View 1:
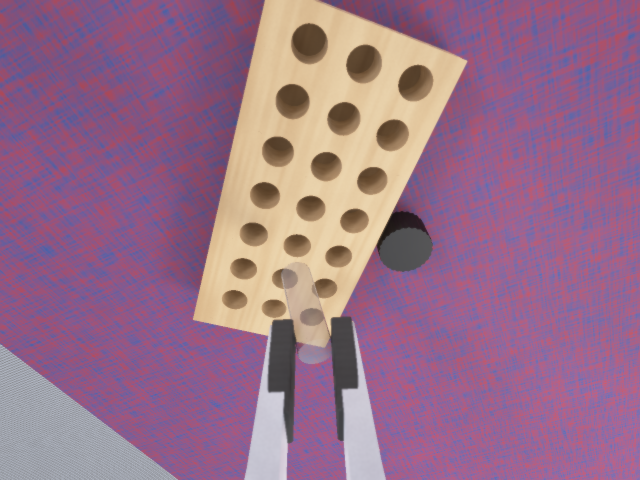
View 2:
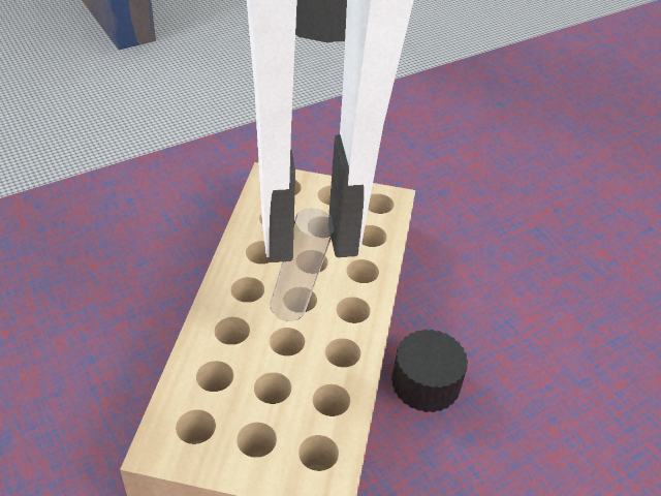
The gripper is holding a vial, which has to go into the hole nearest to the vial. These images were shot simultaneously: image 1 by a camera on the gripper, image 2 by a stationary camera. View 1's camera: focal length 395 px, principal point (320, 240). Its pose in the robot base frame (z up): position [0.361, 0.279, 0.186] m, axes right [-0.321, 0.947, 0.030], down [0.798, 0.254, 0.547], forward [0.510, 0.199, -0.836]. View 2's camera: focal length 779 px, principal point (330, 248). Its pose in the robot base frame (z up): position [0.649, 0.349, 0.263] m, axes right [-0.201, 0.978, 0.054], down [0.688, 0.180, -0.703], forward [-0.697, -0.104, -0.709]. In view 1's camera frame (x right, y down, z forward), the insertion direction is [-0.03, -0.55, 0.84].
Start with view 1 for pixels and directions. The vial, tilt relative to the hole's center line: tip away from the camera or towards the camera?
towards
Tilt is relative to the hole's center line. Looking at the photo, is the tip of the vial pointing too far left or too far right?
It's pointing too far left.
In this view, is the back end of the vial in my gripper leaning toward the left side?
No
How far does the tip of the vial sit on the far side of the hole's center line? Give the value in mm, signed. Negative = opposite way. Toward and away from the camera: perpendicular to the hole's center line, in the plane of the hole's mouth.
0.7
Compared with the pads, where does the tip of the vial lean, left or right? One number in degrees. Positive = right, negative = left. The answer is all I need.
-11
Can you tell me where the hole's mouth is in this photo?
(297, 245)
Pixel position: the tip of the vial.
(295, 272)
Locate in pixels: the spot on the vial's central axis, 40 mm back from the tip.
(313, 340)
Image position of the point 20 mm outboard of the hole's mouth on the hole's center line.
(296, 270)
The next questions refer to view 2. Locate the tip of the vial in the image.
(287, 308)
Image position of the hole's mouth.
(287, 341)
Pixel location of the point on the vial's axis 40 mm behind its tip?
(311, 234)
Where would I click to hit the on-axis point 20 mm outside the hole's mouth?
(287, 308)
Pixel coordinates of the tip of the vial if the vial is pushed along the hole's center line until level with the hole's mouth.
(286, 342)
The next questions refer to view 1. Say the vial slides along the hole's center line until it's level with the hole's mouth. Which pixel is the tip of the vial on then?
(296, 247)
